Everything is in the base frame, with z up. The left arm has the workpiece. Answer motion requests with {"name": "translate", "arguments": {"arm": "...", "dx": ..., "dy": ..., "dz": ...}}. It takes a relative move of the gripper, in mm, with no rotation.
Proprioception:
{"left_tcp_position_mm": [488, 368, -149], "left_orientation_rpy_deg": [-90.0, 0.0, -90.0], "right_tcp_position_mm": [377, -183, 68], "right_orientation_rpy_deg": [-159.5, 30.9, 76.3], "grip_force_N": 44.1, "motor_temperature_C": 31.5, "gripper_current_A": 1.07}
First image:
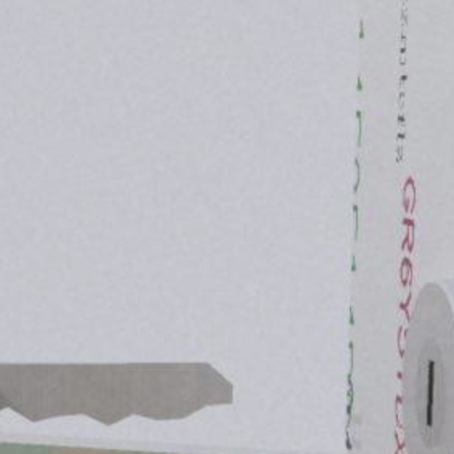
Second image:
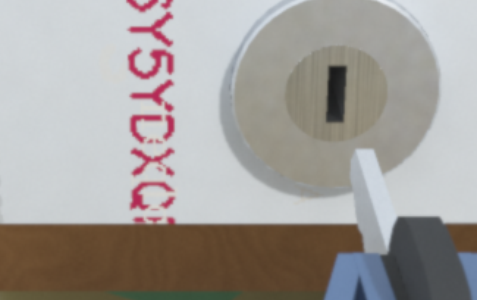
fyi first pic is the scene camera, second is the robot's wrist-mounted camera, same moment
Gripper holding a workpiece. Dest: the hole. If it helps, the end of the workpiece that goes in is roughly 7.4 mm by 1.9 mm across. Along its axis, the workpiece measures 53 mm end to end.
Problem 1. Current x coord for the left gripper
488 mm

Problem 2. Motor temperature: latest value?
31.5 C

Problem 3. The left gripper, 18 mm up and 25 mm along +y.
{"name": "translate", "arguments": {"arm": "left", "dx": 0, "dy": 25, "dz": 18}}
